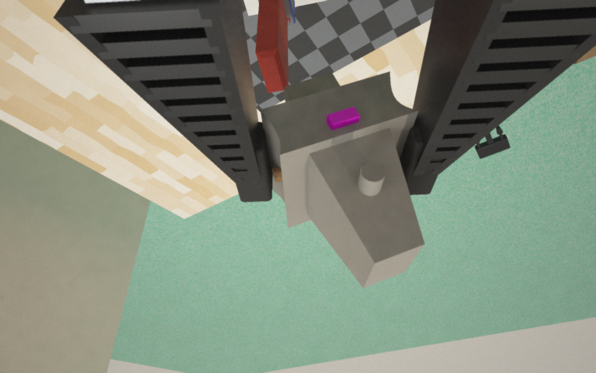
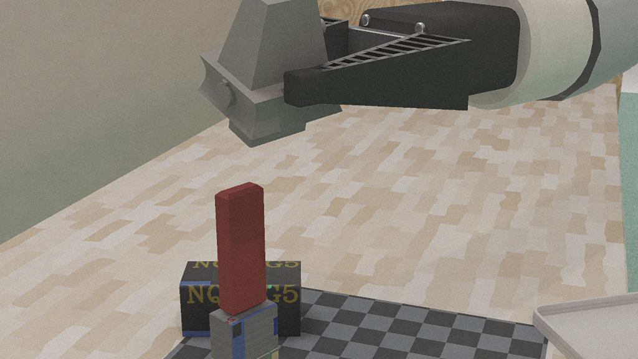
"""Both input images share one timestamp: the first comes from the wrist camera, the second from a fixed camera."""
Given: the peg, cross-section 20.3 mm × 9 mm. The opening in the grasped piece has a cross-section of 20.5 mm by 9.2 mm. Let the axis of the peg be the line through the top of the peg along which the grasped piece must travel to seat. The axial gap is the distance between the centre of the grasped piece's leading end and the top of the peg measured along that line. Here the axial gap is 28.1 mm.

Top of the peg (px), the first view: (272, 74)
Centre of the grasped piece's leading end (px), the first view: (308, 109)
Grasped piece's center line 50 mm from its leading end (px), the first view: (373, 233)
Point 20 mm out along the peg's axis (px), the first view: (271, 108)
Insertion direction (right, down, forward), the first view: [-0.02, -0.81, 0.59]
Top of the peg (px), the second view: (239, 187)
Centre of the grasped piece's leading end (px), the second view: (267, 129)
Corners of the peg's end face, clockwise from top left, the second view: (220, 191), (249, 181), (257, 184), (228, 194)
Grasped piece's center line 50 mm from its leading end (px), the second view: (278, 18)
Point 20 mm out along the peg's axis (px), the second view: (237, 143)
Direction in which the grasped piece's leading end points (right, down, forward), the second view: [-0.13, 0.79, 0.60]
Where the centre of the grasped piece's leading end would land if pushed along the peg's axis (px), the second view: (268, 193)
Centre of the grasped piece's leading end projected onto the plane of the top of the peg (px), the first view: (305, 60)
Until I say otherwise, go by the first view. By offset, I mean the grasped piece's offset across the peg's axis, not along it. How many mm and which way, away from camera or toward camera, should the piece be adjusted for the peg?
7 mm away from the camera.
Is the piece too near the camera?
Yes
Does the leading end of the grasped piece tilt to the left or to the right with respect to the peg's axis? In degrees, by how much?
Left, 19°
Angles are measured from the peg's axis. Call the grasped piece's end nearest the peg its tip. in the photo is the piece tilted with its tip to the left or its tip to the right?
left
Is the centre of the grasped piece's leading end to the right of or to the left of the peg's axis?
Right
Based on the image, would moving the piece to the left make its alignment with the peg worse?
No
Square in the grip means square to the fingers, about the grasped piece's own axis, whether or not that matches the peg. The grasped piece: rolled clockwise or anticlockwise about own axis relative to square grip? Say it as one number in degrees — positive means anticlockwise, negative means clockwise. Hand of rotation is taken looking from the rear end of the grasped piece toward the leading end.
-1
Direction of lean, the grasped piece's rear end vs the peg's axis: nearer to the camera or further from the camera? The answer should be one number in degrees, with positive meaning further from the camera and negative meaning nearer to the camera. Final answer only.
5
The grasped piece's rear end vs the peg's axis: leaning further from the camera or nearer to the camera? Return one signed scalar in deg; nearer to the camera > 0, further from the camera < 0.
-5
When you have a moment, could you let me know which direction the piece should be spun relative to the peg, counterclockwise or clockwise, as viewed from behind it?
Counterclockwise
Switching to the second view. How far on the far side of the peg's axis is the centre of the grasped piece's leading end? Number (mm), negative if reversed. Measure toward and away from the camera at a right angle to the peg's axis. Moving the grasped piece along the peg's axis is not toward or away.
-8
